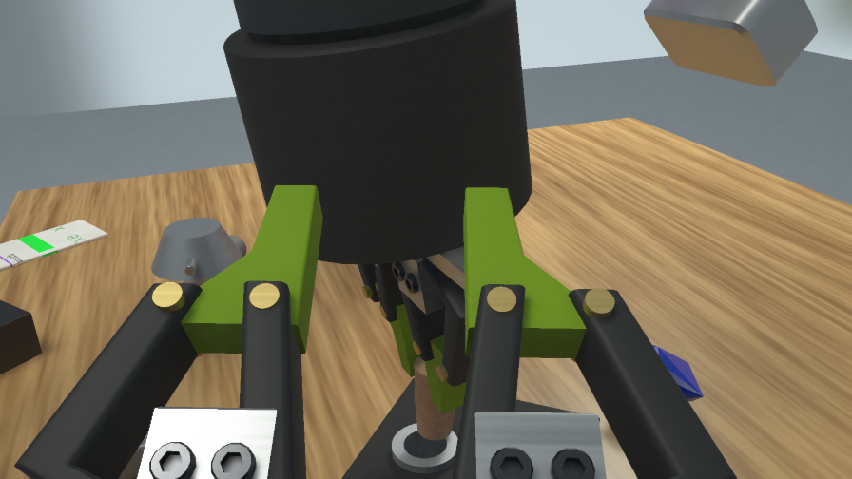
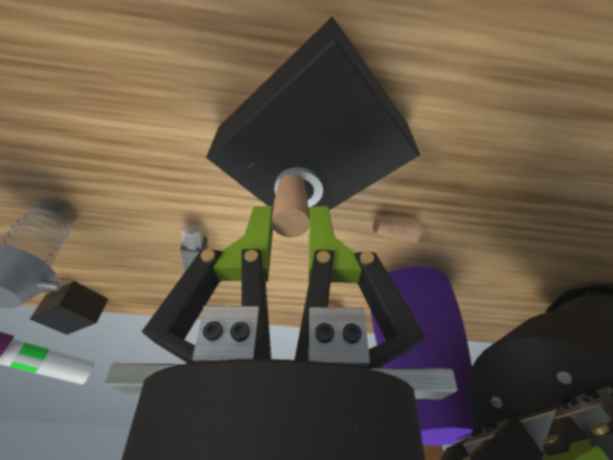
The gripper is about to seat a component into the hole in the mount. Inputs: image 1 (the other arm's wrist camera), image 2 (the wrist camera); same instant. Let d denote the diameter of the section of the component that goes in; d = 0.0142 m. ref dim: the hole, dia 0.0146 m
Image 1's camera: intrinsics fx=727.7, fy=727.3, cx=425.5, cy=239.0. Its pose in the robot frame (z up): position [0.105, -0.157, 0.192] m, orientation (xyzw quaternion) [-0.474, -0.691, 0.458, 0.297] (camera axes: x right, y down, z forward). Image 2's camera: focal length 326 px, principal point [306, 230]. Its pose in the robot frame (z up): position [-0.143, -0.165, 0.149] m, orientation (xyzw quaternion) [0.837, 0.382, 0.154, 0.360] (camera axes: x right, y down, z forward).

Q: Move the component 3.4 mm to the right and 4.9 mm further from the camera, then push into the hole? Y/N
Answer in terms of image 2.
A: No. Swing the component's rear end 3° further from the camera, pivoting on its tip. Then make that move, and slide it straight in.
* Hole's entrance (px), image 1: [425, 443]
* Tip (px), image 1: [434, 429]
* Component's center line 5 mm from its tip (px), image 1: [435, 417]
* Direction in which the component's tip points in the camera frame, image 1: [-0.03, 0.91, 0.42]
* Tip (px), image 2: [291, 184]
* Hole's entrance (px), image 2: [298, 190]
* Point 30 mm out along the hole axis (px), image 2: [296, 238]
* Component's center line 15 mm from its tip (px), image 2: [291, 205]
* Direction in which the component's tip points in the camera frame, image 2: [-0.02, -0.69, 0.73]
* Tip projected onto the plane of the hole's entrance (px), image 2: [291, 182]
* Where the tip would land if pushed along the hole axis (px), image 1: [434, 433]

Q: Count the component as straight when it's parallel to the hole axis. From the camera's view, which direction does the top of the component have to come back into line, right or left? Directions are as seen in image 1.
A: Left
